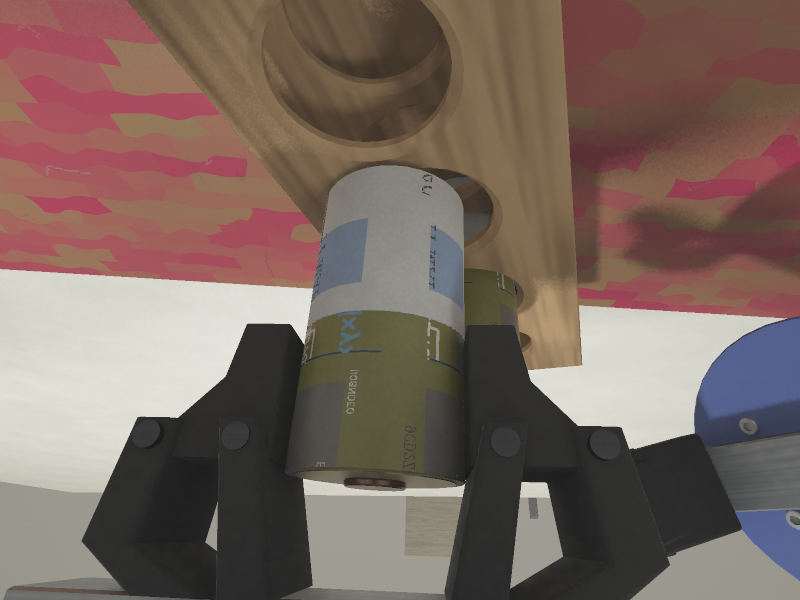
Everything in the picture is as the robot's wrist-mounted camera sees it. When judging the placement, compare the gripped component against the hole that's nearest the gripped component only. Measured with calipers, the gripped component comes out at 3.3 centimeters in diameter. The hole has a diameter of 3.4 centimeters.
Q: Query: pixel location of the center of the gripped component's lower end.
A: [394, 212]

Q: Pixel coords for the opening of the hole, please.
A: [426, 223]

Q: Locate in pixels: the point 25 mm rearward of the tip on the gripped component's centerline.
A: [388, 304]

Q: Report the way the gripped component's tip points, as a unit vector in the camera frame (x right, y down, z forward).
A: [0.05, -0.90, 0.44]

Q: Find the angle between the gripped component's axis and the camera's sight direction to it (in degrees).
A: 53

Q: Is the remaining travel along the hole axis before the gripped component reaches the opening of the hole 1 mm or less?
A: yes

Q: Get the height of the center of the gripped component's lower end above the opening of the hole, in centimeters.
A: 0.10

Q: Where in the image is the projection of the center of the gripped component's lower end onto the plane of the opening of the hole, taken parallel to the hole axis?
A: [395, 209]

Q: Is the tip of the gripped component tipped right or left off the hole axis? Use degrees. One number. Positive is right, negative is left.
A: +1

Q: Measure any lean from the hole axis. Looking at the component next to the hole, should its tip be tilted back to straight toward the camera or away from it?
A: Its tip should be tilted back away from the camera.

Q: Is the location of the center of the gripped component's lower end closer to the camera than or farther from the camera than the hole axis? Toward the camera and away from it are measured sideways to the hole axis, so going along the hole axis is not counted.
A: closer

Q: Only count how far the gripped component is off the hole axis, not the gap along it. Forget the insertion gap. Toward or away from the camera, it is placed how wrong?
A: Too much toward the camera

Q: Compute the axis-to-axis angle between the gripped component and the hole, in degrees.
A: 3
